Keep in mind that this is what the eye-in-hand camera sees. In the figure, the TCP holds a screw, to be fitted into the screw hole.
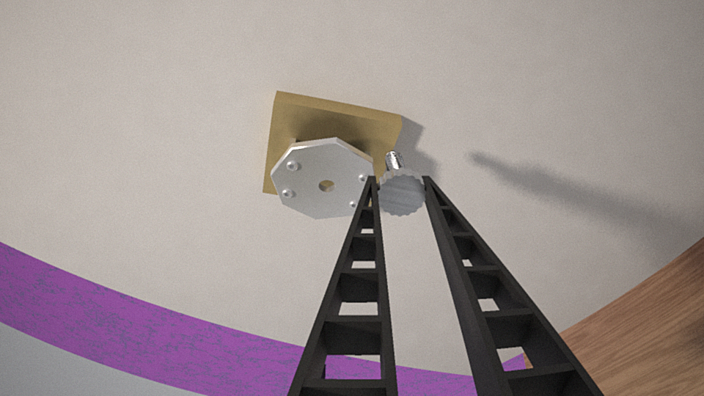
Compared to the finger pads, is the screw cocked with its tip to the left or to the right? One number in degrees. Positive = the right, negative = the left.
-1
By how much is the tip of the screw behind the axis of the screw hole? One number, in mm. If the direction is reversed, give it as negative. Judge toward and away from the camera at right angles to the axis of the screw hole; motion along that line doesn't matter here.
-24.8
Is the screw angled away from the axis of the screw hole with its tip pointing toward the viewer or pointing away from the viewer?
Away
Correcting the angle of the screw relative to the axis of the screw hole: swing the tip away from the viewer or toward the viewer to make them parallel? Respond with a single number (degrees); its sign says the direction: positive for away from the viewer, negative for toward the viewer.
-13
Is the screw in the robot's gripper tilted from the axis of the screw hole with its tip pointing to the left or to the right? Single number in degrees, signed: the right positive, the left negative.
-1
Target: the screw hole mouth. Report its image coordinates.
[326, 186]
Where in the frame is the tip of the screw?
[393, 158]
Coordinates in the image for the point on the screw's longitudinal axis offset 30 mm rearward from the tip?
[401, 194]
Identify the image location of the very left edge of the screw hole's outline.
[318, 186]
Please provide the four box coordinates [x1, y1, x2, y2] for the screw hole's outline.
[318, 180, 335, 192]
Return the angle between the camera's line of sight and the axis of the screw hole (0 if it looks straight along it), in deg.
45°
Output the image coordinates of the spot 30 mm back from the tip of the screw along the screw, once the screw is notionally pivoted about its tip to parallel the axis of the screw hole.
[399, 207]
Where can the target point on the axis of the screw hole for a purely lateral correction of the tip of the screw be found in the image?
[326, 197]
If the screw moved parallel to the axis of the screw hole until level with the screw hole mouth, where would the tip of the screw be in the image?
[392, 146]
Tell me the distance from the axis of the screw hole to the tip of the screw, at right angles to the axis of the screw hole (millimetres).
40.4 mm
